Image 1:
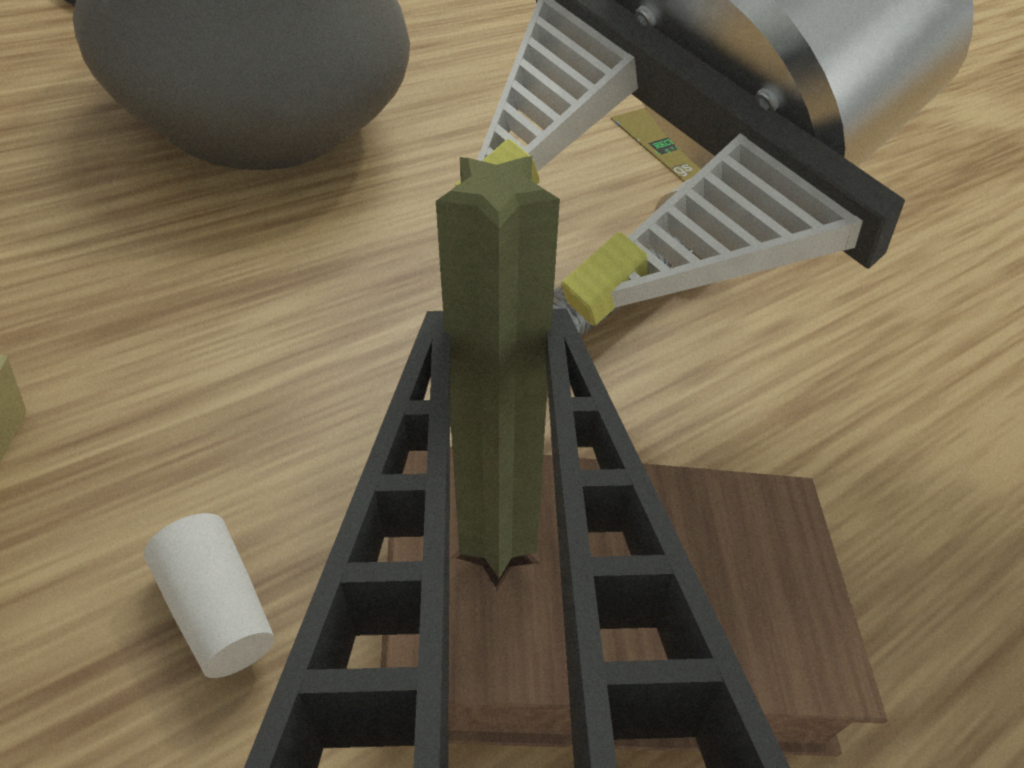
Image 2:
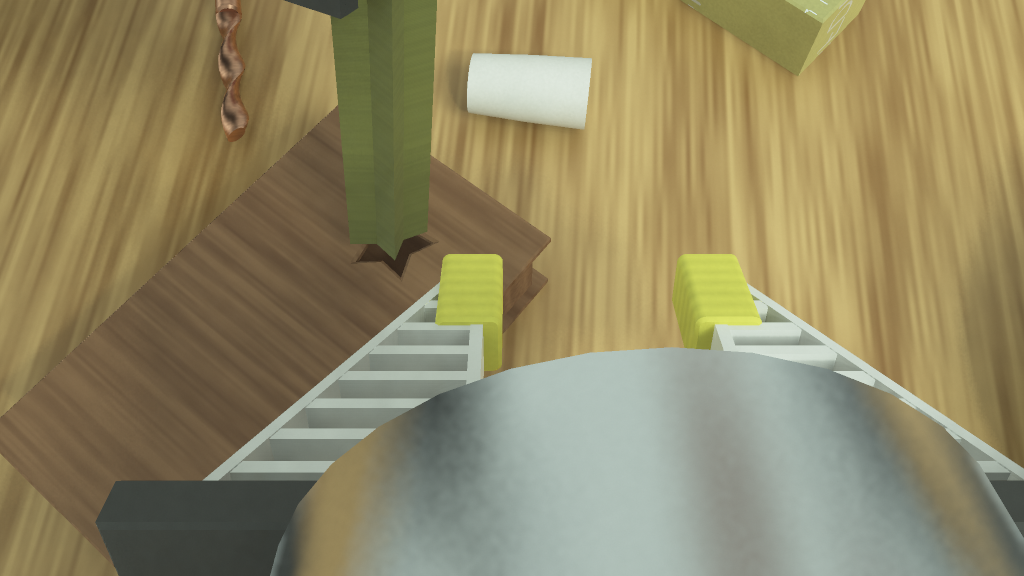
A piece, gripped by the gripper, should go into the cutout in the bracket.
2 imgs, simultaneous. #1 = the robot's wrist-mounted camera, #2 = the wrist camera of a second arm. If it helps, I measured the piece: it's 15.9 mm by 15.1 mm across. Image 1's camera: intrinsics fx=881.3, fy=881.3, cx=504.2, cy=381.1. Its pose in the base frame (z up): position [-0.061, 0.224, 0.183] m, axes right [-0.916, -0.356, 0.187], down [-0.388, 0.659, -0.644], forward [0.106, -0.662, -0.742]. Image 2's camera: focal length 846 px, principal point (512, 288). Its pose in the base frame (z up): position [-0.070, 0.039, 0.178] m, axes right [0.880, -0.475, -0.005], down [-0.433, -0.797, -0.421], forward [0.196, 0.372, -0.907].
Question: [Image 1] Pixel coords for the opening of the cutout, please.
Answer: (495, 548)
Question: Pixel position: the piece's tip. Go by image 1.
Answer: (497, 544)
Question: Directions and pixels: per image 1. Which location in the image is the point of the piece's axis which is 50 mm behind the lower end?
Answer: (497, 389)
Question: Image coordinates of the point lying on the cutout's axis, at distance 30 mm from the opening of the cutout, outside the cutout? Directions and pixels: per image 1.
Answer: (524, 466)
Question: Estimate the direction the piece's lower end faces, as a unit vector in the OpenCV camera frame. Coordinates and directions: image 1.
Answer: [-0.01, 0.65, 0.76]
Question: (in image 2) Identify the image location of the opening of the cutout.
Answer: (391, 239)
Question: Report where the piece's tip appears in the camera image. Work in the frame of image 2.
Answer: (386, 230)
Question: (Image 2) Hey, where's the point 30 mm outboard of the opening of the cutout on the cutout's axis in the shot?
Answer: (369, 159)
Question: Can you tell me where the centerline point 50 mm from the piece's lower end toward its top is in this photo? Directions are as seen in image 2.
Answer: (382, 40)
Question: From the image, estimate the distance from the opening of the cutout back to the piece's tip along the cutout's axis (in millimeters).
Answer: 2.9 mm
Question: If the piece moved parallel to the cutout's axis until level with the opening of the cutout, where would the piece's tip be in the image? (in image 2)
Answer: (388, 237)
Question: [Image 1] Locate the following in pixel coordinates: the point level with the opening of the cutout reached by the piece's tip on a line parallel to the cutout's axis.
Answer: (495, 551)
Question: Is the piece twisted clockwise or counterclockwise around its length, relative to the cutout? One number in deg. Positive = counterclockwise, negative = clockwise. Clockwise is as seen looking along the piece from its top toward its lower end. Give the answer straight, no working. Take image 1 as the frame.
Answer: 0.0
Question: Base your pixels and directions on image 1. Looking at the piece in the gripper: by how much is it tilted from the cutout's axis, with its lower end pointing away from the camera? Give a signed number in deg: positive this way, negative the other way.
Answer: 3.4
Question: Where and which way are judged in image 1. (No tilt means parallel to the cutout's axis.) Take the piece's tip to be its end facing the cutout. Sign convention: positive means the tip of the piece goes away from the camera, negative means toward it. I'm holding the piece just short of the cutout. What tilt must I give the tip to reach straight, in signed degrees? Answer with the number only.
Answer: -3.4
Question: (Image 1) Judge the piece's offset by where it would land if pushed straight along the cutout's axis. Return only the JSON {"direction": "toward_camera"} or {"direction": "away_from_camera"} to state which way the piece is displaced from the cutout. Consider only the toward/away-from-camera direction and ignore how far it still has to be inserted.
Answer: {"direction": "toward_camera"}
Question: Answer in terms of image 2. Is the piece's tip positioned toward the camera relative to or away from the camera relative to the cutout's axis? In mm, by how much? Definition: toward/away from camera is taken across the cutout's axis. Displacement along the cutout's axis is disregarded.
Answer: away, 0.7 mm
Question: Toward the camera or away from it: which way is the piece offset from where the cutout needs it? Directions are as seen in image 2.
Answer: Away
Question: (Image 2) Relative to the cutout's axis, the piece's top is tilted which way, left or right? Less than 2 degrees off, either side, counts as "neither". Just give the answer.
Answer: right
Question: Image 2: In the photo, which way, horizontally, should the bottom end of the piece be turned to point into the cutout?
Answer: Right
